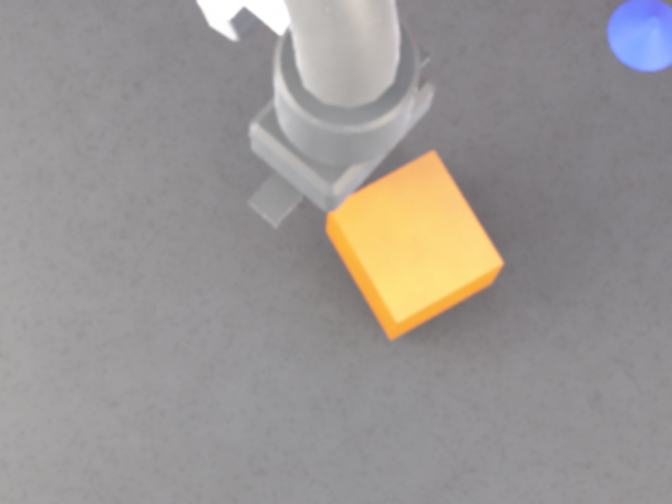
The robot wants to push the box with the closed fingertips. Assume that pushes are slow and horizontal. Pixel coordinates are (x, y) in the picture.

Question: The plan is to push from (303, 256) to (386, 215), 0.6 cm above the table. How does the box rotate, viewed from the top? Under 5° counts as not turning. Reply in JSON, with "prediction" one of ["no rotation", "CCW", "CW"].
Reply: {"prediction": "CW"}
